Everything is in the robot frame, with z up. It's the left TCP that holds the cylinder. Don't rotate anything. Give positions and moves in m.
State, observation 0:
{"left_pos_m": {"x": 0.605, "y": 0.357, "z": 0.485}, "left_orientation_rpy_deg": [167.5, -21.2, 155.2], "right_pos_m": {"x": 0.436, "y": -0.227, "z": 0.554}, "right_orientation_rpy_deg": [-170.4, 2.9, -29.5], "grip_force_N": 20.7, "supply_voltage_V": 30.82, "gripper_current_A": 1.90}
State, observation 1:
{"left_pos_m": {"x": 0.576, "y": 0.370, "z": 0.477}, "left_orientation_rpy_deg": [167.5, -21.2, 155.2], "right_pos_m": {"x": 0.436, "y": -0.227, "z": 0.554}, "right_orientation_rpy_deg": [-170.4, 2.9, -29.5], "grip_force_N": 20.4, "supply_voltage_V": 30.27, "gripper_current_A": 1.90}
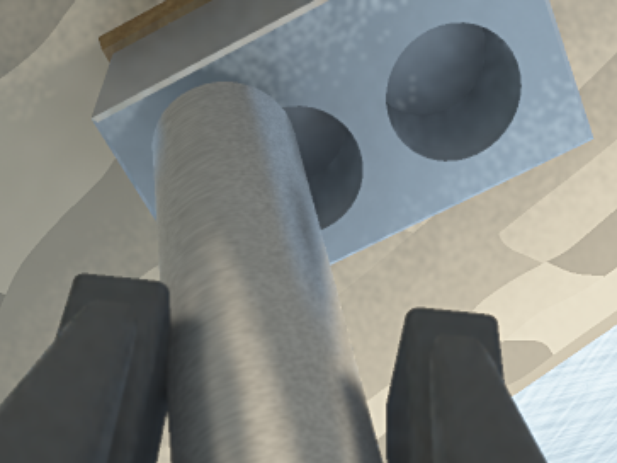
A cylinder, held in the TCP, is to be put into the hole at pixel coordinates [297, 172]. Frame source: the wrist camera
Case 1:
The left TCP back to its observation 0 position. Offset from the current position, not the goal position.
{"x": 0.029, "y": -0.013, "z": 0.008}

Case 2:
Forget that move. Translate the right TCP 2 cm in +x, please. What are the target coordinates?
{"x": 0.456, "y": -0.227, "z": 0.554}
